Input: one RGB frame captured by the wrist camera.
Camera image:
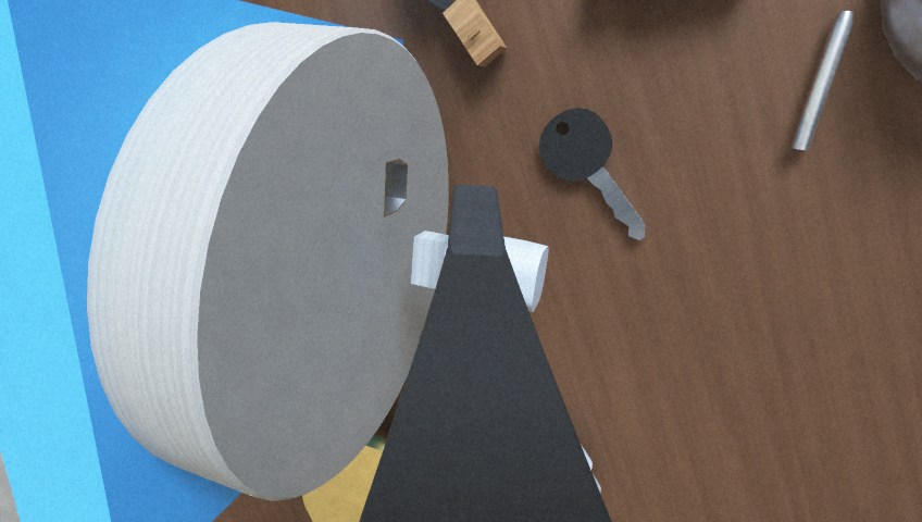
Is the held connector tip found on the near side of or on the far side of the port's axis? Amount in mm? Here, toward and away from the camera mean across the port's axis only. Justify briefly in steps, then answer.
Tip at (421, 254), port at (396, 186)
Gap along the axis ≈ 8.3 mm
Pushed straight in, it lands at (393, 248)
Its miss has a component of 7.7 px to the far side
Scale that way ≈ 1.58 px/mm
Offset = 7.7 / 1.58 = 4.9 mm
Final answer: 4.9 mm to the far side
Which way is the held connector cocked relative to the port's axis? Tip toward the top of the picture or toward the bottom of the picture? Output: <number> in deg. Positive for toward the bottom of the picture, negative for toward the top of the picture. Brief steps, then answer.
Tip at (421, 254)
30 mm back along its center line: (530, 276)
If it were straight, that would be at (530, 276)
The difference has a component of 0.0 px toward the top of the picture
At about 3.98 px/mm, that's 0.0 / 3.98 = 0.0 mm
Its rear end leans asin(0.0 / 30) = 0° that way
Final answer: 0
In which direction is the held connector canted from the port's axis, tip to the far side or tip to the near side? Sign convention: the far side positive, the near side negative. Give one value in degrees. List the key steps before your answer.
If it were straight, the held connector would be seen about 69° from end-on
It's seen about 69° from end-on
Its rear end leans 69 - 69 = 0°
Final answer: 0
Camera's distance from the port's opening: 13.3 cm
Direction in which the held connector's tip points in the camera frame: [-0.94, -0.19, 0.28]
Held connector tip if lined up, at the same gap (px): (425, 190)
